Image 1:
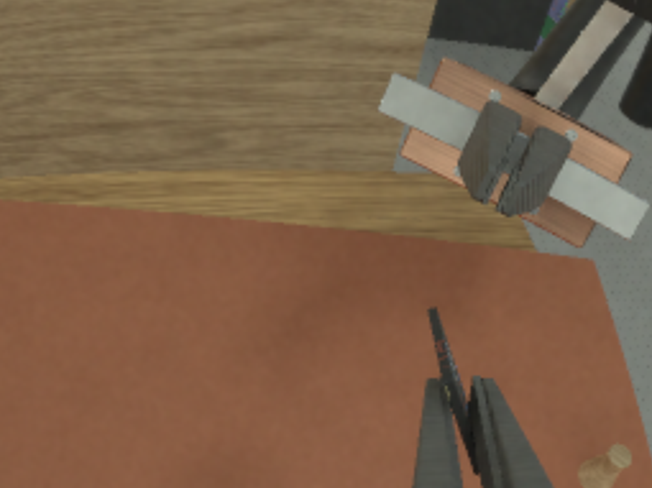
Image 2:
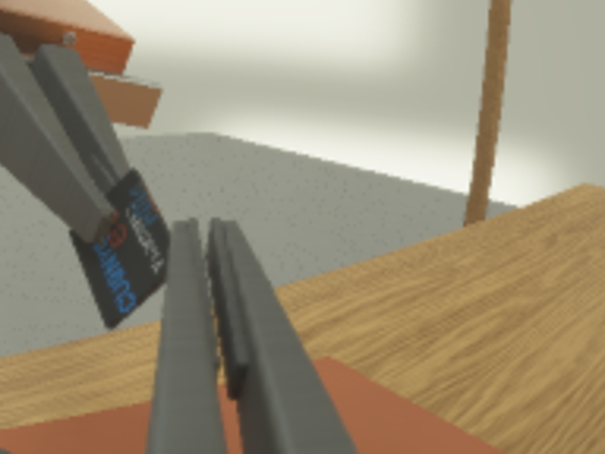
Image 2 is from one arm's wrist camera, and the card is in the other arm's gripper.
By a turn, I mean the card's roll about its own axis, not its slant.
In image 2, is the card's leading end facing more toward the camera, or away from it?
Toward
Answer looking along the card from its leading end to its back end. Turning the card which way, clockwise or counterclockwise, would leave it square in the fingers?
Counterclockwise
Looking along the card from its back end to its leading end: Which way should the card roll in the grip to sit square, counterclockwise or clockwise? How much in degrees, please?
20° clockwise
